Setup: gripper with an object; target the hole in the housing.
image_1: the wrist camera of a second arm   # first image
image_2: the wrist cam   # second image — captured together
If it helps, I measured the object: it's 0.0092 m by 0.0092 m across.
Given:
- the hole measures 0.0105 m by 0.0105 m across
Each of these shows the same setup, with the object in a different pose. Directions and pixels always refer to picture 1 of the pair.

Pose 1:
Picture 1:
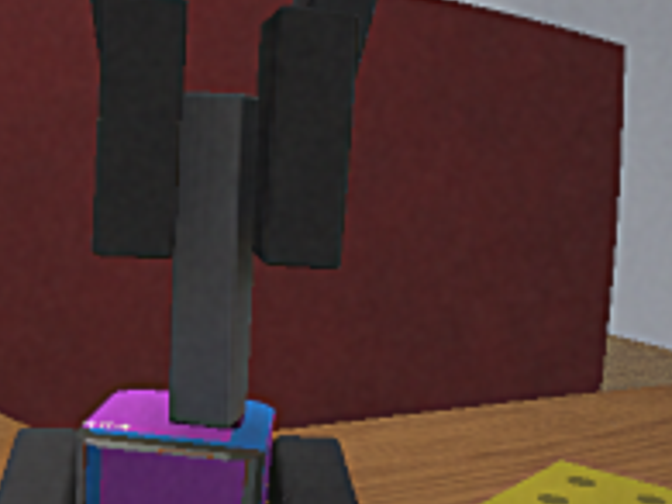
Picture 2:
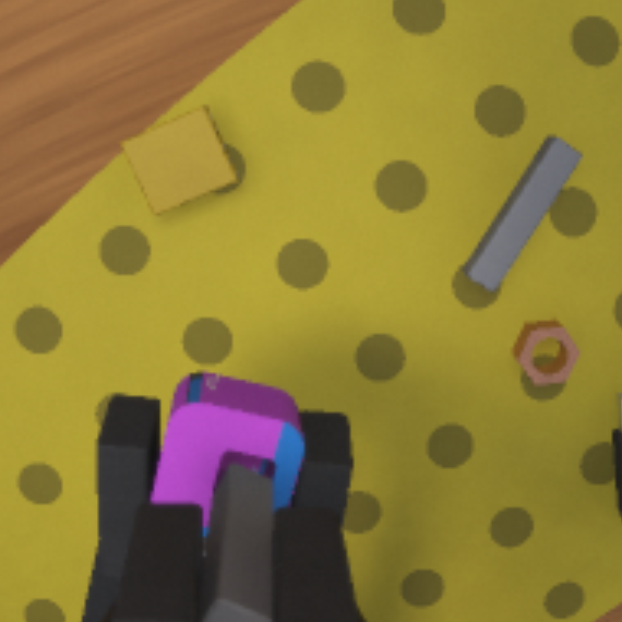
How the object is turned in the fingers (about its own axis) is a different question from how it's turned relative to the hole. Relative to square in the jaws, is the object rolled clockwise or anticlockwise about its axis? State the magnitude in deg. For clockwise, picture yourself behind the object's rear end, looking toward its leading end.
clockwise, 24 degrees
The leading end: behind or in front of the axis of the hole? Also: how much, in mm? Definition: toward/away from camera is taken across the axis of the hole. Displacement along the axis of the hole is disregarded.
in front, 1.9 mm
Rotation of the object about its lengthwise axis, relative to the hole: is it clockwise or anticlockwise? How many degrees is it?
clockwise, 13 degrees
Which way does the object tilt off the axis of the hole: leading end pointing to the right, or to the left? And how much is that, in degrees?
right, 2 degrees
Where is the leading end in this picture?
[207, 418]
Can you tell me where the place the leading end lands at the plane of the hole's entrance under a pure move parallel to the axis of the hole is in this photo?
[207, 420]
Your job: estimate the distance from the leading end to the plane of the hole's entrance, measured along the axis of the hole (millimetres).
0.4 mm

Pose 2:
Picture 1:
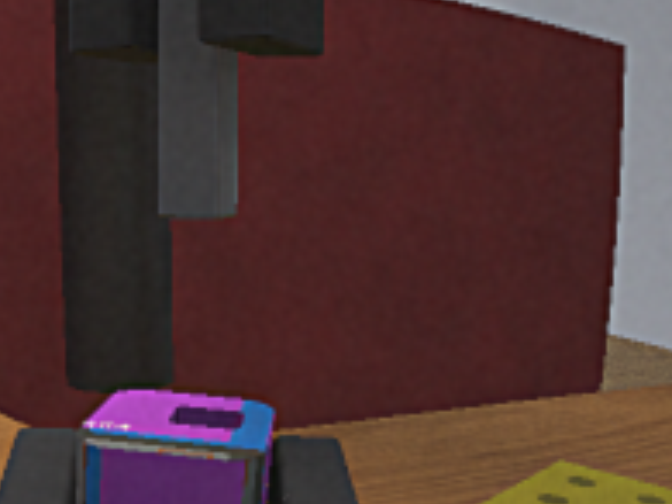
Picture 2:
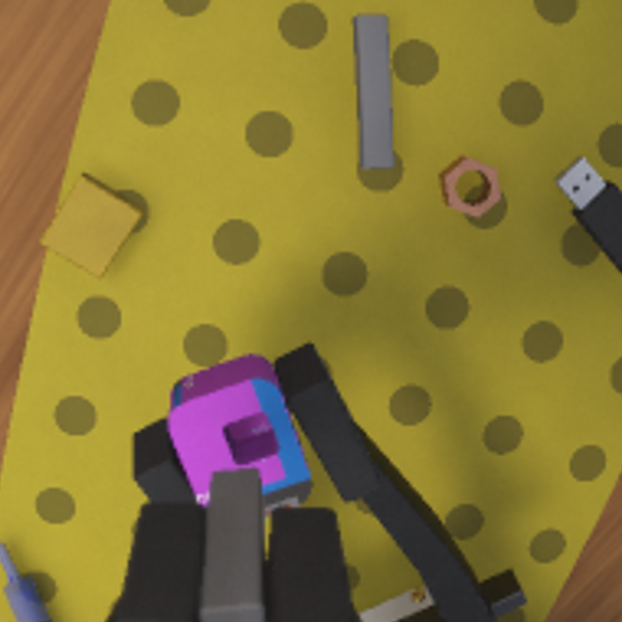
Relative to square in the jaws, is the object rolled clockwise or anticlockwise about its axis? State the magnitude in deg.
anticlockwise, 9 degrees
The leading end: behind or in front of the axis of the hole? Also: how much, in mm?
behind, 3.0 mm
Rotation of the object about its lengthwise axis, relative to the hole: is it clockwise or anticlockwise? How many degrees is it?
clockwise, 13 degrees
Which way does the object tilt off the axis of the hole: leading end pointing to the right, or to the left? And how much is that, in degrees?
right, 4 degrees
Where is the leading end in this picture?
[198, 217]
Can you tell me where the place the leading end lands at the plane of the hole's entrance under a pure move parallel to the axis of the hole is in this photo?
[185, 410]
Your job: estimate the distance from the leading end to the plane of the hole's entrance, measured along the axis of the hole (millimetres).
28.5 mm

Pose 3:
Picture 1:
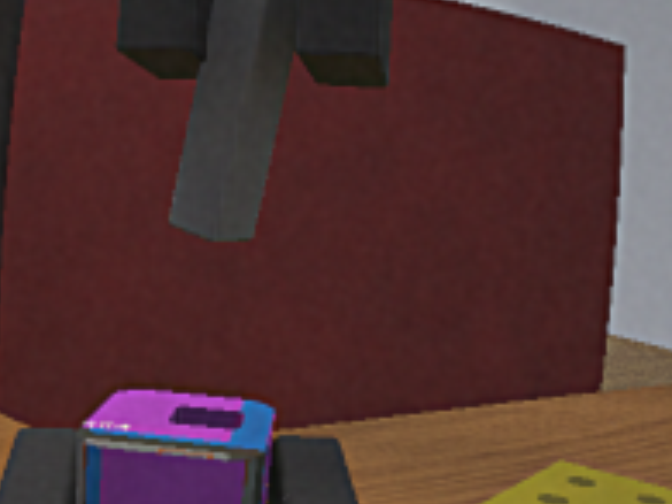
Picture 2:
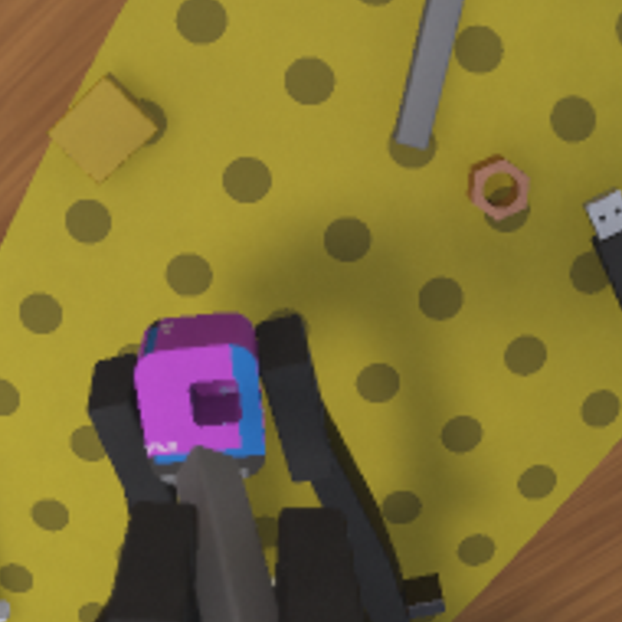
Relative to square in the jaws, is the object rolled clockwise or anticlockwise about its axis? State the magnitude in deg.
clockwise, 27 degrees
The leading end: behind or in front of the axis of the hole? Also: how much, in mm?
behind, 0.3 mm
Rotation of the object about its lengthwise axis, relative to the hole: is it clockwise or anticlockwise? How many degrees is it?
clockwise, 34 degrees
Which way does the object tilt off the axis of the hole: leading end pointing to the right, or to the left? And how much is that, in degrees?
left, 8 degrees
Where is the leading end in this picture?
[210, 233]
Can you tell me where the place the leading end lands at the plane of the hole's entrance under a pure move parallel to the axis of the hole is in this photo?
[197, 416]
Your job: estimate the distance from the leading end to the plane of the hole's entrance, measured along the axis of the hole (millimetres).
26.6 mm

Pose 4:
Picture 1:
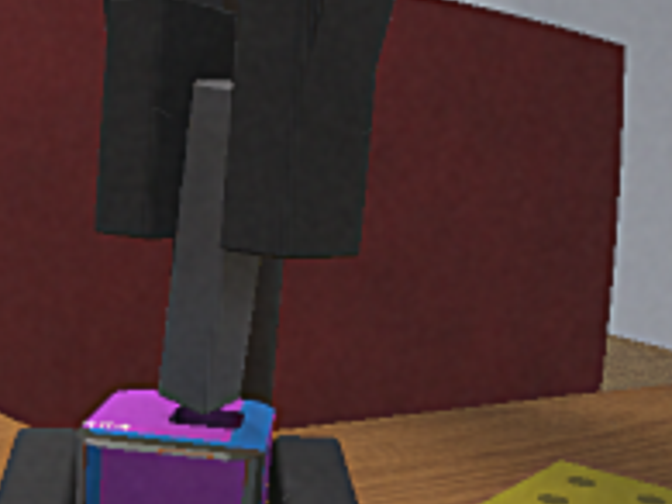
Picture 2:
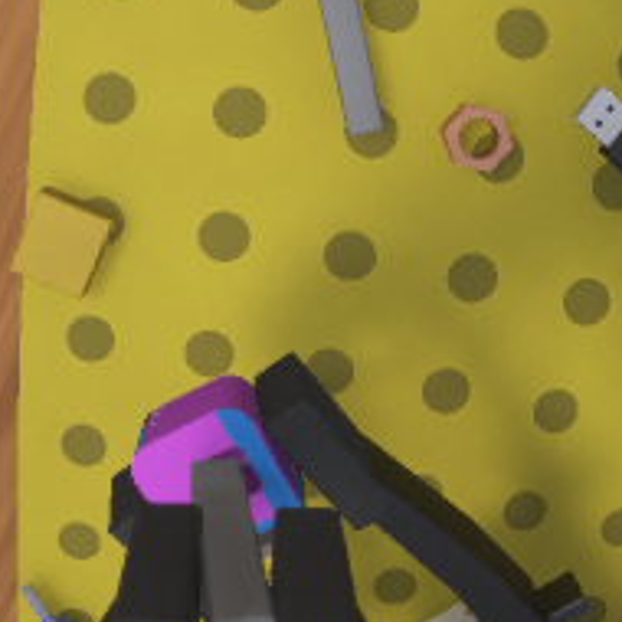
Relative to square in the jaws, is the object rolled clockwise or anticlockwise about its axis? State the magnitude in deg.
anticlockwise, 1 degree
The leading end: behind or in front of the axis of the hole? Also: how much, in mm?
behind, 1.9 mm
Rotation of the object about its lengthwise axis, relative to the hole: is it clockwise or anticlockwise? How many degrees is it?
clockwise, 29 degrees
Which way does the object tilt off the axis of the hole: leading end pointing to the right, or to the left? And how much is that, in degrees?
left, 3 degrees
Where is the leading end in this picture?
[198, 398]
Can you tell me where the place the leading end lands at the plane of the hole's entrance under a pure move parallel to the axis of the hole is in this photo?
[197, 413]
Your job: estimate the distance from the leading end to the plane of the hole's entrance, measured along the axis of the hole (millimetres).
2.2 mm

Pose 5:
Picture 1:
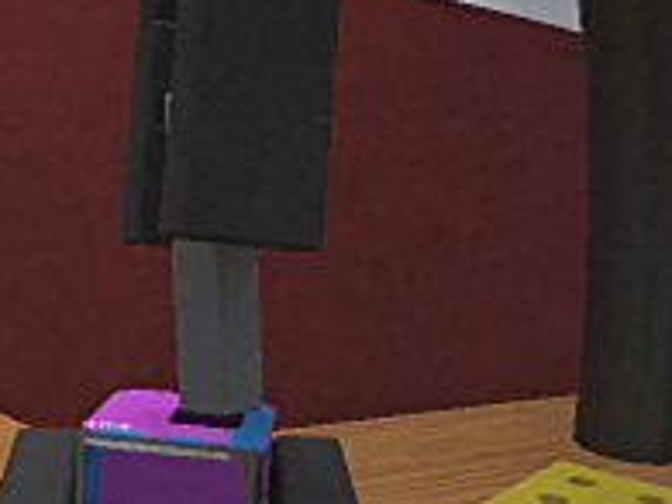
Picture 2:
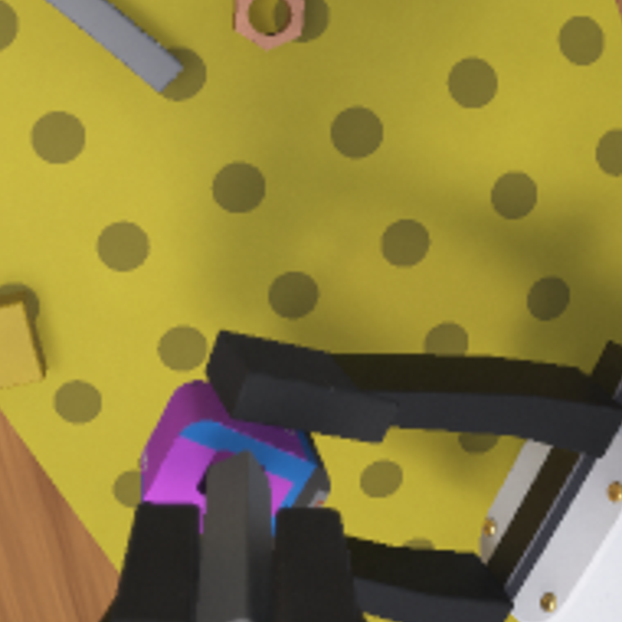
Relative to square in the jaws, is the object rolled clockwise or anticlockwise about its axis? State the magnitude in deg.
anticlockwise, 31 degrees
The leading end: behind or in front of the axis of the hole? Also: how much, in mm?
in front, 0.7 mm
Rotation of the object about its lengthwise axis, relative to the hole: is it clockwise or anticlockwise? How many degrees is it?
clockwise, 33 degrees
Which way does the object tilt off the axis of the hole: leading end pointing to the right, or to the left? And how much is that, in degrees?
right, 7 degrees
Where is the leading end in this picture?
[221, 411]
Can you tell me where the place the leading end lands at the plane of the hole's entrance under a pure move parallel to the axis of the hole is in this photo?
[220, 419]
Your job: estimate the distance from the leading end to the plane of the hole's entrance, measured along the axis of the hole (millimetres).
1.3 mm

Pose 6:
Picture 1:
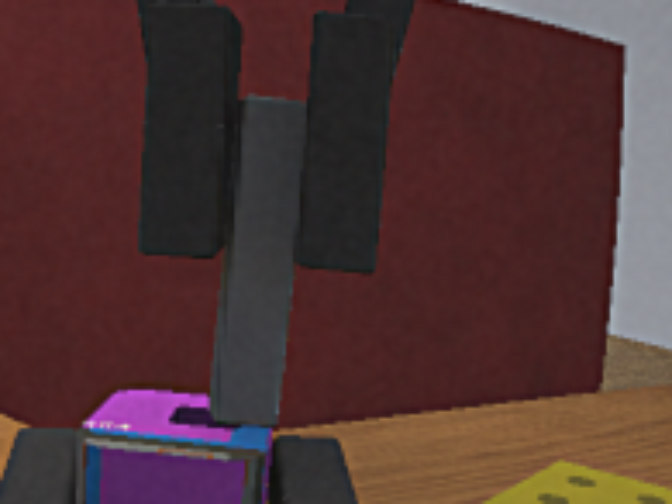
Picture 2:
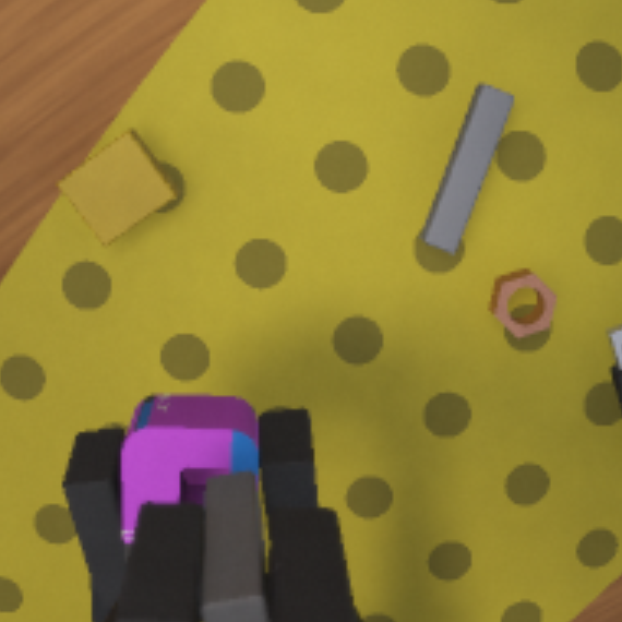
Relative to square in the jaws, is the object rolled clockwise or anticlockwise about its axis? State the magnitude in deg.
anticlockwise, 13 degrees
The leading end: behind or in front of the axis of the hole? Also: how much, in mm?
in front, 0.4 mm
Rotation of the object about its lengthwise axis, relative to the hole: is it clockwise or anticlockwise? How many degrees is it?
anticlockwise, 13 degrees
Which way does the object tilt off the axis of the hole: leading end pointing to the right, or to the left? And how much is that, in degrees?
left, 1 degree
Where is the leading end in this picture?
[241, 418]
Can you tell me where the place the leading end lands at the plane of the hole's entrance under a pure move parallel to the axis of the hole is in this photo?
[241, 420]
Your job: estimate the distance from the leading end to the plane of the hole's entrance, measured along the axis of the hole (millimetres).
0.3 mm
